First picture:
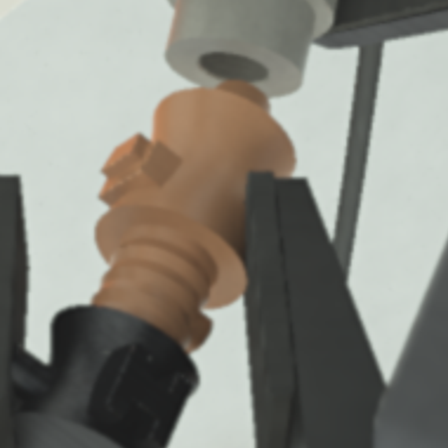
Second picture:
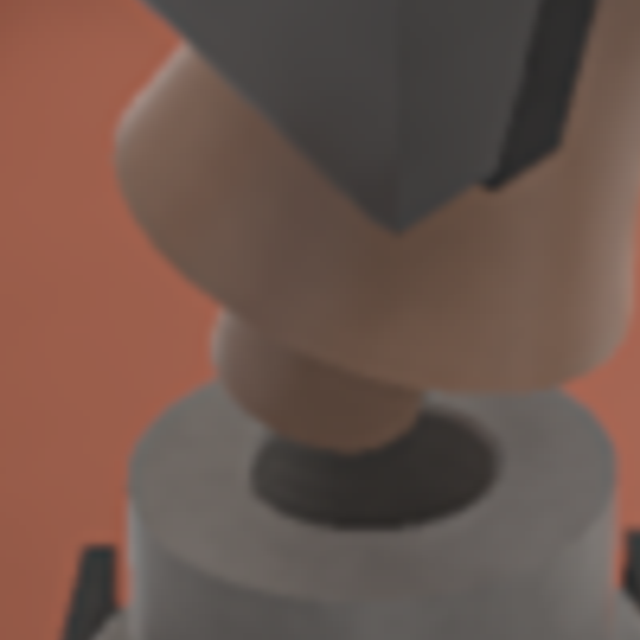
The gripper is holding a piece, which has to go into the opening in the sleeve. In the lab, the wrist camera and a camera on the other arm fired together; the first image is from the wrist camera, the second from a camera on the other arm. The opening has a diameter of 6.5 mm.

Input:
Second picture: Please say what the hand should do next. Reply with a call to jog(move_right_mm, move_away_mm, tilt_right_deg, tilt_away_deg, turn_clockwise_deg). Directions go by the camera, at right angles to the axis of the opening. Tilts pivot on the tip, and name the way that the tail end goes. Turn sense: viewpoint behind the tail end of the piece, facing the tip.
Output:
jog(1.6, 0.4, -19, 9, 0)
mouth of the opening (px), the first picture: (233, 69)
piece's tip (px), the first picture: (242, 101)
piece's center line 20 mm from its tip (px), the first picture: (163, 270)
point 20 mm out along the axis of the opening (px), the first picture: (186, 277)
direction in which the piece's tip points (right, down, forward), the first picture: [0.37, -0.73, 0.57]
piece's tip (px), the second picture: (312, 378)
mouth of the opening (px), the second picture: (374, 459)
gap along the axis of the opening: 2.6 mm
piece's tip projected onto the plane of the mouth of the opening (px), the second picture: (314, 469)
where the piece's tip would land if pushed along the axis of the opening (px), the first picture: (248, 75)
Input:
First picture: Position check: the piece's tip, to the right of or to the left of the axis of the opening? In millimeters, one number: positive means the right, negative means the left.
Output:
1.5
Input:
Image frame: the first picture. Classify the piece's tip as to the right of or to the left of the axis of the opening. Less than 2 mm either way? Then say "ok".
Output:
ok
